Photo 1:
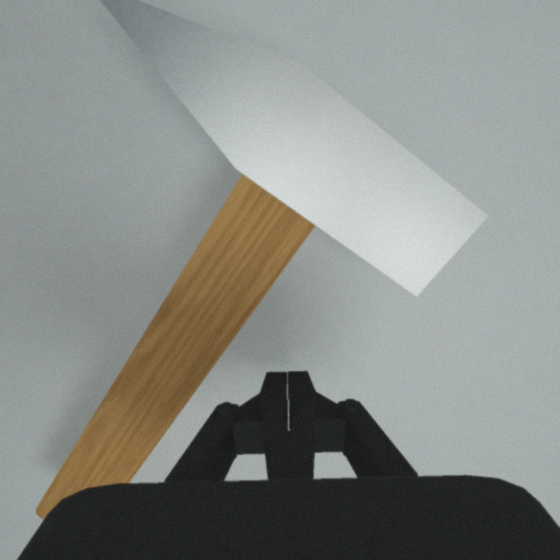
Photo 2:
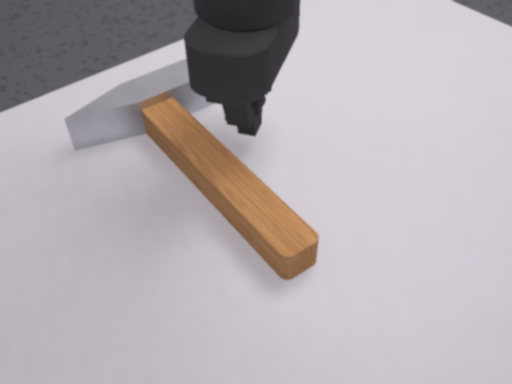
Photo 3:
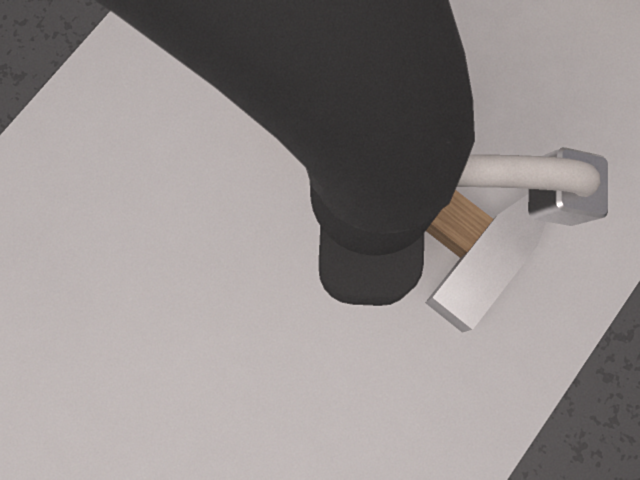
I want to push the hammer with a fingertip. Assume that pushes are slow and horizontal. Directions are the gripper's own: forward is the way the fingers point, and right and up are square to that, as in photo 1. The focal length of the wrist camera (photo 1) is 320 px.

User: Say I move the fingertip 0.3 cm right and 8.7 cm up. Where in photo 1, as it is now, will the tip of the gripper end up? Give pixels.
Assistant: (288, 149)

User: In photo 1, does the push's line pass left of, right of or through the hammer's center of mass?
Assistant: Left of it

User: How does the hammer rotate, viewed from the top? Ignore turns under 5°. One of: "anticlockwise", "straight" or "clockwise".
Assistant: clockwise
